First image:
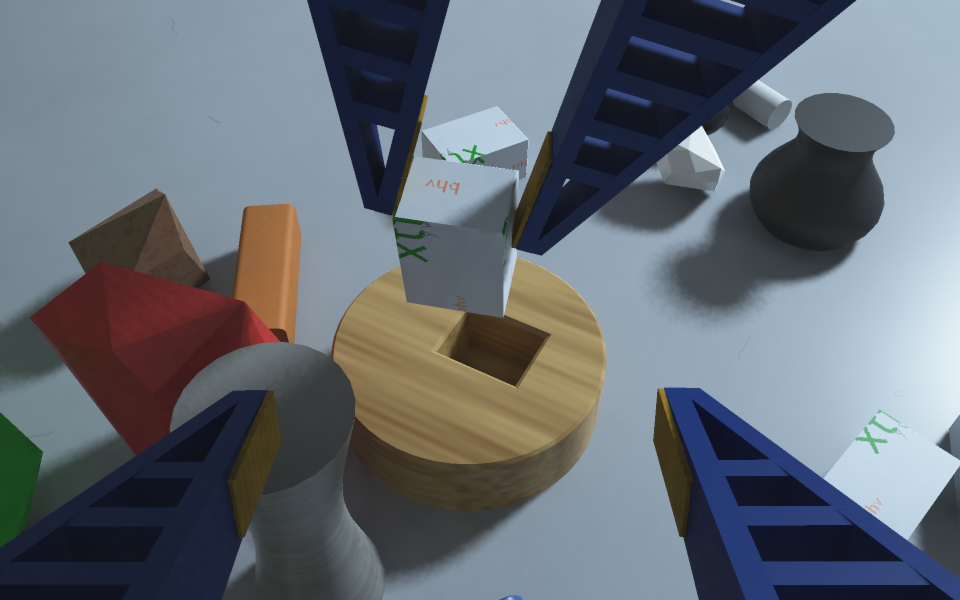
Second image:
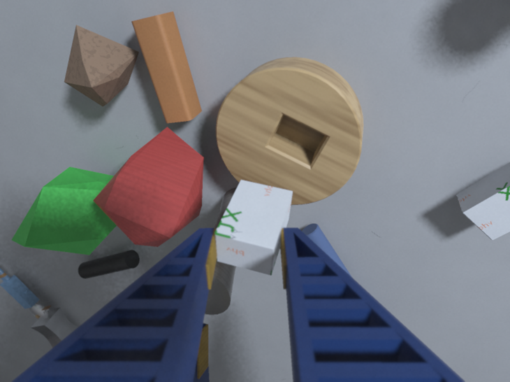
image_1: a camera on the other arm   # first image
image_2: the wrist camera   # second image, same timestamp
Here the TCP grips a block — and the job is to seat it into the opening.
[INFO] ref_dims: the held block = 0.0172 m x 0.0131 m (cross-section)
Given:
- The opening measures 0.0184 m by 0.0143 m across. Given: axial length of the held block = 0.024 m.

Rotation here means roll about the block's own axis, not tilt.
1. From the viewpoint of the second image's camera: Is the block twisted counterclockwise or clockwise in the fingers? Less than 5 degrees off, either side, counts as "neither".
neither

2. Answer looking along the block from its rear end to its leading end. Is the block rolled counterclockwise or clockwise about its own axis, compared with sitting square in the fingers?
Clockwise

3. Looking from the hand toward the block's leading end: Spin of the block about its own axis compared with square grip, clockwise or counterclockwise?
Clockwise
